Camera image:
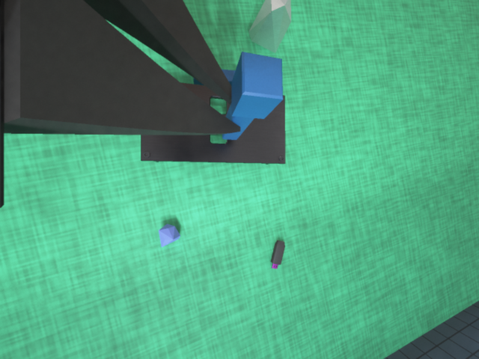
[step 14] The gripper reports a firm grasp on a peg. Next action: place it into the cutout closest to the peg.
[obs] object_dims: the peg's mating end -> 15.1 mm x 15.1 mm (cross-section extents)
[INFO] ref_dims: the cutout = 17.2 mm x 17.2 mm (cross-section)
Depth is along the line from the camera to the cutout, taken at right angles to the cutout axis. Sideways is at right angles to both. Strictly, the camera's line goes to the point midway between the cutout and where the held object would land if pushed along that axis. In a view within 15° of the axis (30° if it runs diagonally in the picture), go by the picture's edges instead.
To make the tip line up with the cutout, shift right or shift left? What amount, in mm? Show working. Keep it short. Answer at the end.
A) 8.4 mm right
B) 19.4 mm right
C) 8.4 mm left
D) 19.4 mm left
Tip at (229, 132), cutout at (218, 135)
Gap along the axis ≈ 12.8 mm
Pushed straight in, it lands at (227, 135)
Its miss has a component of 8.2 px right
Scale that way ≈ 0.98 px/mm
Offset = 8.2 / 0.98 = 8.4 mm
Final answer: C
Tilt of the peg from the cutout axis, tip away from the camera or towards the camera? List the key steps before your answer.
If it were straight, the peg would be seen about 18° from end-on
It's seen about 20° from end-on
Its top leans 20 - 18 = 2° away from the camera, so its tip points towards the camera
Final answer: Towards
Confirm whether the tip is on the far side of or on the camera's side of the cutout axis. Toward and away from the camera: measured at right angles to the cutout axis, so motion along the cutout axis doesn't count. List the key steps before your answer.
Tip at (229, 132), cutout at (218, 135)
Gap along the axis ≈ 12.8 mm
Pushed straight in, it lands at (227, 135)
Its miss has a component of 4.3 px away from the camera
Scale that way ≈ 0.93 px/mm
Offset = 4.3 / 0.93 = 4.6 mm
Final answer: Far side
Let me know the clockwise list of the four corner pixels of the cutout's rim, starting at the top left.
(210, 126), (226, 127), (226, 143), (210, 142)
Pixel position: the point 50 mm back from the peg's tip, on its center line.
(242, 110)
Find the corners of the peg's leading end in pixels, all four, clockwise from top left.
(222, 123), (237, 125), (237, 140), (222, 139)
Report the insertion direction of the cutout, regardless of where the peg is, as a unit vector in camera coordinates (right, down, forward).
[-0.24, 0.02, 0.97]
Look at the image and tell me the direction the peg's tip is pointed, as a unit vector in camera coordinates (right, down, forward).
[-0.25, 0.05, 0.97]
